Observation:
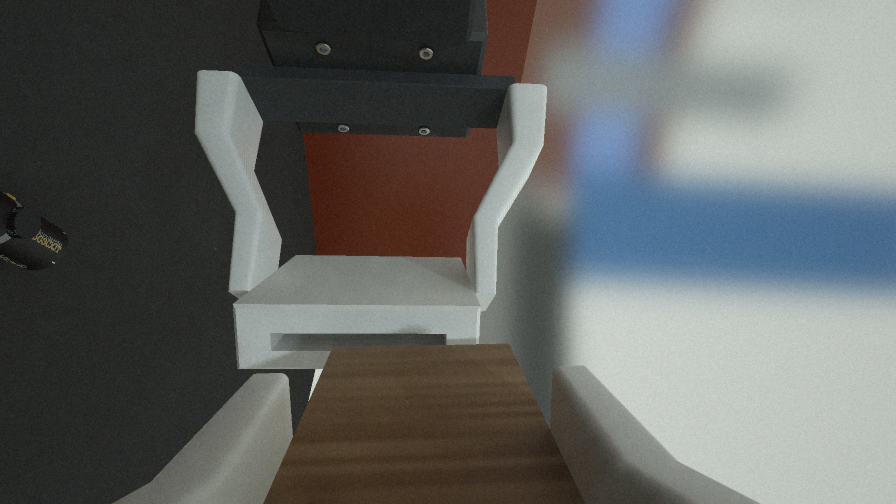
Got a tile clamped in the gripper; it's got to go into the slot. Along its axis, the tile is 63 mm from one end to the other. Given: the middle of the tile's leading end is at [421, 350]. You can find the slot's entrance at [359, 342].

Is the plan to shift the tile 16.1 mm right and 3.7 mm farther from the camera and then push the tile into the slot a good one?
Not yet. That move goes the wrong way. Move the tile 16.1 mm left and 3.7 mm farther from the camera. Then slide it straight in.
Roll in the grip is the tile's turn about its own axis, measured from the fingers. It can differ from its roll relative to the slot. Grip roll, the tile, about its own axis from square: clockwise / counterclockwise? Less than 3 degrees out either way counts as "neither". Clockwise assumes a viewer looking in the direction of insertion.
neither
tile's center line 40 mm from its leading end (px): [423, 455]
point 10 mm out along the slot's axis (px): [354, 358]
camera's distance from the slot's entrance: 12.4 cm
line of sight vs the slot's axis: 24 degrees
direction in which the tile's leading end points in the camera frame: [-0.06, -0.22, 0.97]
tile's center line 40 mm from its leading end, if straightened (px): [422, 452]
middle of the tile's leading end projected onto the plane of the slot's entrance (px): [421, 337]
